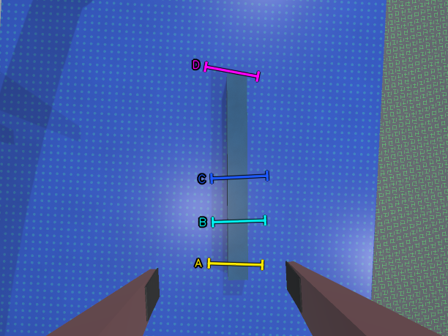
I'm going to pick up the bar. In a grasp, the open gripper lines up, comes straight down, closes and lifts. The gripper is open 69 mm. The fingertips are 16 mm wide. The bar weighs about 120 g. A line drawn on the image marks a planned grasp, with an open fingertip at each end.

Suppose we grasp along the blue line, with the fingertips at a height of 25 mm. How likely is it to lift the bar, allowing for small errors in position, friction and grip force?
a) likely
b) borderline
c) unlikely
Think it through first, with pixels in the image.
Open fingertips: (211, 178) and (267, 175)
Way in: clear.
Between the pads: nothing. They close 4 mm short of it.
Answer: c
